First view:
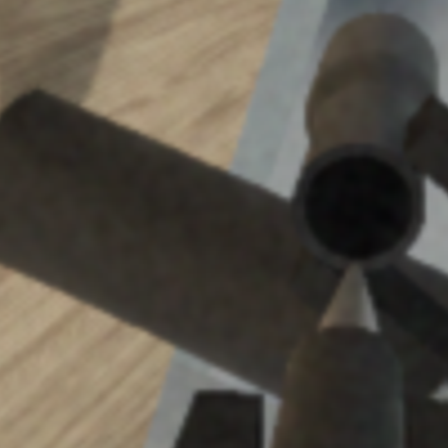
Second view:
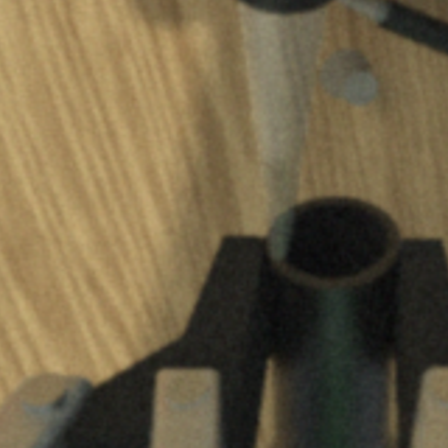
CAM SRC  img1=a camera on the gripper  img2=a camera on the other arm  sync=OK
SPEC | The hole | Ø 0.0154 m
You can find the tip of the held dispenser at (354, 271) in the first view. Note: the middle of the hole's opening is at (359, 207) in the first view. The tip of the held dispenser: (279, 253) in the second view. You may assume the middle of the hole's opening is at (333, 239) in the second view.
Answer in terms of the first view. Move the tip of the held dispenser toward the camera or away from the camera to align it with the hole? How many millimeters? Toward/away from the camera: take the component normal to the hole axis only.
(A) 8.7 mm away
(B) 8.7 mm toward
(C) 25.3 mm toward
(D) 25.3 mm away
B
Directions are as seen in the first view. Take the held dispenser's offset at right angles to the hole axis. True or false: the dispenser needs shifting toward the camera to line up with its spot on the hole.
True
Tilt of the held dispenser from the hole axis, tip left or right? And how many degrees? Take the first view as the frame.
left, 0.7 deg
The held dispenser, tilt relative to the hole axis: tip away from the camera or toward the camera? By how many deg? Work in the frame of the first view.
away, 2.3 deg
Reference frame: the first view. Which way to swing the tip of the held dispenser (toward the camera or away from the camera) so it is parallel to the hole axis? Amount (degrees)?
toward, 2.3 deg
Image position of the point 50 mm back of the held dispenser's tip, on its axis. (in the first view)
(340, 414)
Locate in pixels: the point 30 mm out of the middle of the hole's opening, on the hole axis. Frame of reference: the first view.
(347, 281)
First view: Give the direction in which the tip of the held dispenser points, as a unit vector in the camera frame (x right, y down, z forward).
[-0.07, -0.20, 0.98]
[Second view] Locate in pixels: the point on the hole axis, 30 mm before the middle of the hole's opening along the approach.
(334, 56)
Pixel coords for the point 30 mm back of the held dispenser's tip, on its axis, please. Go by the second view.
(282, 61)
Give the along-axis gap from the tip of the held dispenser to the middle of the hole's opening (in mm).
2.1 mm
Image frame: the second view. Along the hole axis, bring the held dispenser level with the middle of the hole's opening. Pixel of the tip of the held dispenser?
(279, 265)
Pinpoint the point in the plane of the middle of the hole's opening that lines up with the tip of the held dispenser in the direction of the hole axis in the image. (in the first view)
(355, 266)
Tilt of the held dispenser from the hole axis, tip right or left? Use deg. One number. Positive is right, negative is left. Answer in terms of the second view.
-2.3
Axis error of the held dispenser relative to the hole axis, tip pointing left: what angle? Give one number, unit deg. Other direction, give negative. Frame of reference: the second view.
2.3
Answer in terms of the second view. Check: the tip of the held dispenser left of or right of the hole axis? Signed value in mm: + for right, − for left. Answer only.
-7.4
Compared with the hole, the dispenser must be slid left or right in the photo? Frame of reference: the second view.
Right
